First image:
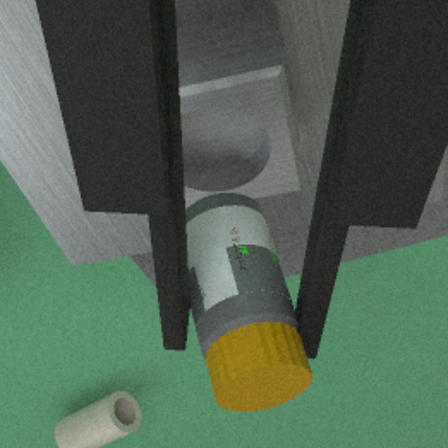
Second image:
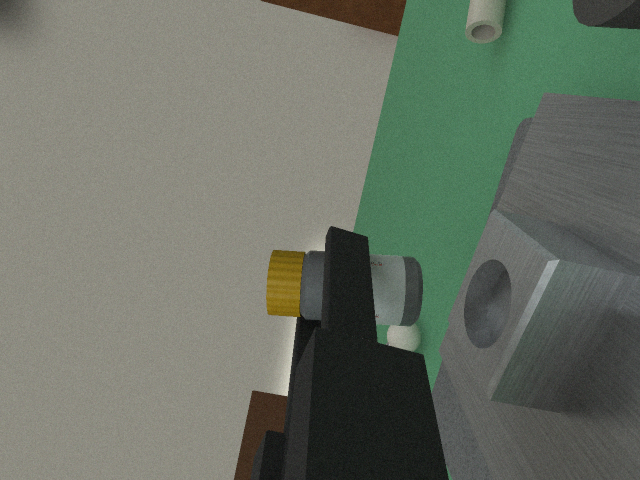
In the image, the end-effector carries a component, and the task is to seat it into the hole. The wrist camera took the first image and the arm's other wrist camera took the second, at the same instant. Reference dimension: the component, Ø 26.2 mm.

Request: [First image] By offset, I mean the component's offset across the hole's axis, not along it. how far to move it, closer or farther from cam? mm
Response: farther, 2 mm

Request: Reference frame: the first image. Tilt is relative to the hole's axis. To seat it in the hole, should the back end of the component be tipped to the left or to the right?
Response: left

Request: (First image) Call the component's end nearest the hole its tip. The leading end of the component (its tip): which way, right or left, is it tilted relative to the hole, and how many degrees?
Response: Left, 11°

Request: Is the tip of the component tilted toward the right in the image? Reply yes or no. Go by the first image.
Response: no
